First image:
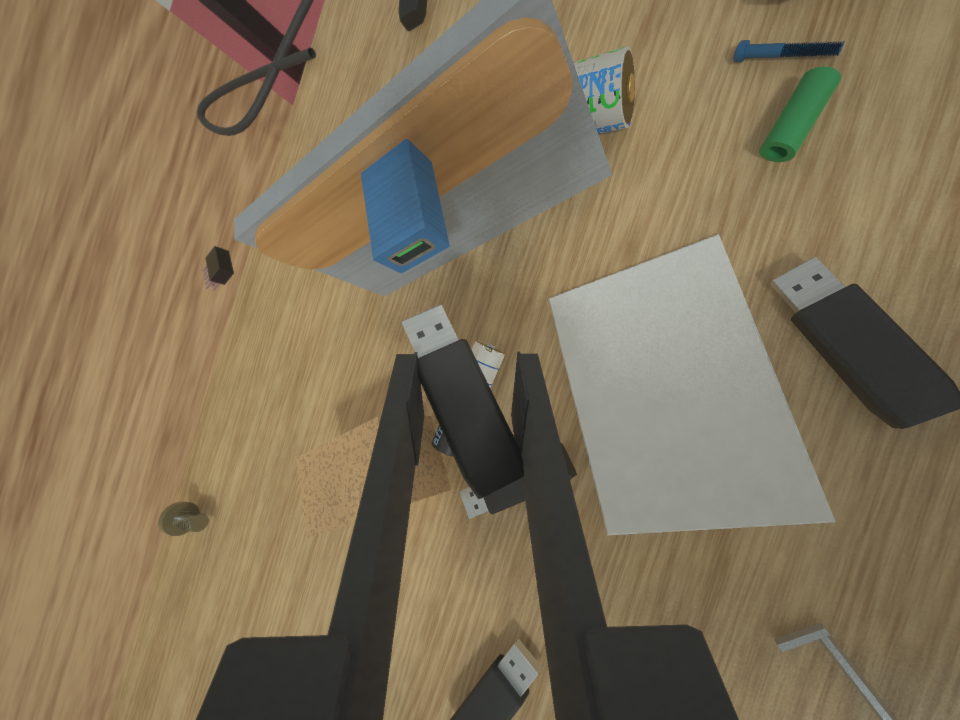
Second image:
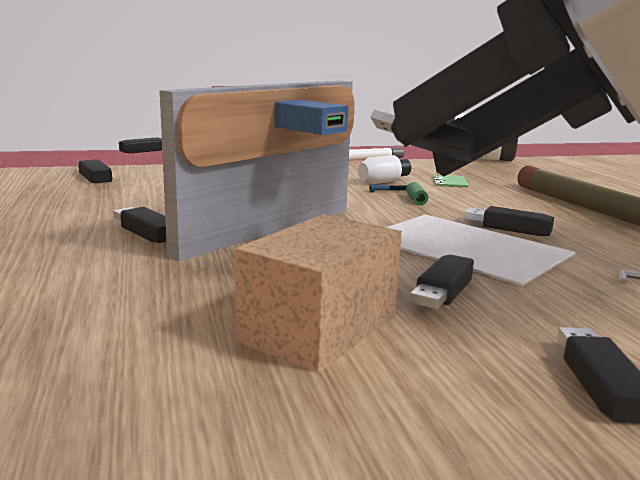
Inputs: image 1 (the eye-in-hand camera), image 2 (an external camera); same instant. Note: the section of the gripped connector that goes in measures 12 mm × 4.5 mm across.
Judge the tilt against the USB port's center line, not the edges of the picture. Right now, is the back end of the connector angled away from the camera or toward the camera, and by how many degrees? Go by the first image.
Away from the camera, 2 degrees
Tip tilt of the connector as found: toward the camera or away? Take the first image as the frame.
As found, the tip is tilted 2° toward the camera.
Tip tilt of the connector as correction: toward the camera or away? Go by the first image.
As correction, the tip should be tilted 2° away from the camera.
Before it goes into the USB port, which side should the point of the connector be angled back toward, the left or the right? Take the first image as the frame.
It should be angled back toward the right.
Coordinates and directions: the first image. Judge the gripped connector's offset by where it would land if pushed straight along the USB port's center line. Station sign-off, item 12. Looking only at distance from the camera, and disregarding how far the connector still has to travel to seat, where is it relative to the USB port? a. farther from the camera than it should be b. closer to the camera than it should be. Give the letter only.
b
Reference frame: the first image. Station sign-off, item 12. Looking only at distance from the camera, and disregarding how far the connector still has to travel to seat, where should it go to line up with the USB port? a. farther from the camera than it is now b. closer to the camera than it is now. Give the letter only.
a
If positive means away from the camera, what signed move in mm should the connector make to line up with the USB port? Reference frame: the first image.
+3.6 mm
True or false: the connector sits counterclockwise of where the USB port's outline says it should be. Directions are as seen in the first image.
False.
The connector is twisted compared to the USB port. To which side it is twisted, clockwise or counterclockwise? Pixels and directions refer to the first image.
Clockwise
